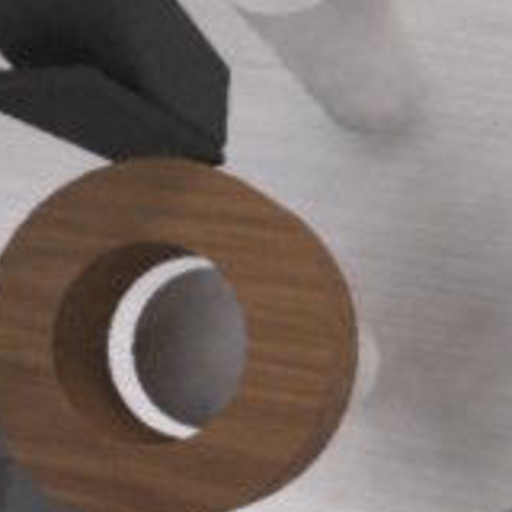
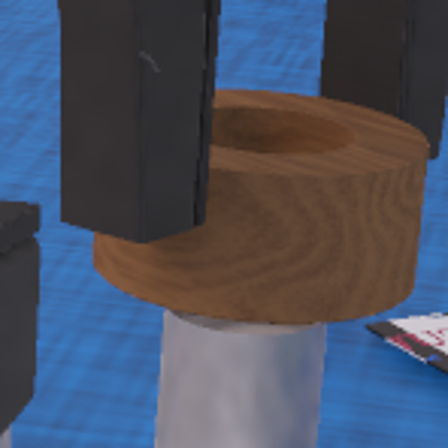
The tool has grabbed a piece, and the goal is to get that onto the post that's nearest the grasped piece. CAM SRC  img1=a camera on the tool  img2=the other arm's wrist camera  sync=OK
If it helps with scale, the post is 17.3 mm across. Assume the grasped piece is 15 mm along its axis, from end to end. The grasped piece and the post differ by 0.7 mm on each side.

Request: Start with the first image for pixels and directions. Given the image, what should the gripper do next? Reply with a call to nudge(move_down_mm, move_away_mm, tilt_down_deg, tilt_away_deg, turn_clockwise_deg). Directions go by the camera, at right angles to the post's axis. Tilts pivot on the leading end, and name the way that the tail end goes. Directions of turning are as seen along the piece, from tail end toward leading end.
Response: nudge(-0.1, -0.4, 0, 0, 0)
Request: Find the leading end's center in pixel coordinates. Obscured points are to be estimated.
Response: (194, 347)
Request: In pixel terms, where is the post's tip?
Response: (209, 348)
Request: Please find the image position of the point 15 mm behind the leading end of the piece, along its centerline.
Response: (148, 343)
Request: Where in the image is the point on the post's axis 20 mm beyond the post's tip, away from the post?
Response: (150, 341)
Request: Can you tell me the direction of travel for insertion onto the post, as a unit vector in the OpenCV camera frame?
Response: [0.21, -0.05, 0.98]
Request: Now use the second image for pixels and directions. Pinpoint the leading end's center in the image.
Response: (253, 270)
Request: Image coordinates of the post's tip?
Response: (246, 307)
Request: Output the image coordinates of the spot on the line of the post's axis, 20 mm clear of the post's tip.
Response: (260, 125)
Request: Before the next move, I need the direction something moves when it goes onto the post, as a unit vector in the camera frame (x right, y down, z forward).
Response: [-0.07, 0.97, 0.21]
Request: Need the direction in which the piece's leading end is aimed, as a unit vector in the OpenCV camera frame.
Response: [-0.08, 0.97, 0.21]
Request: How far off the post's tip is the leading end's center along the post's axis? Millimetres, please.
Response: 4.2 mm
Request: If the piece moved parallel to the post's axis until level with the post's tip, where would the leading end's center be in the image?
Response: (250, 307)
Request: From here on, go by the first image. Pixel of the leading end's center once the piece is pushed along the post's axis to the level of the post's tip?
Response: (205, 348)
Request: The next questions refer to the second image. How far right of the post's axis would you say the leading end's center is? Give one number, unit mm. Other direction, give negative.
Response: 0.4
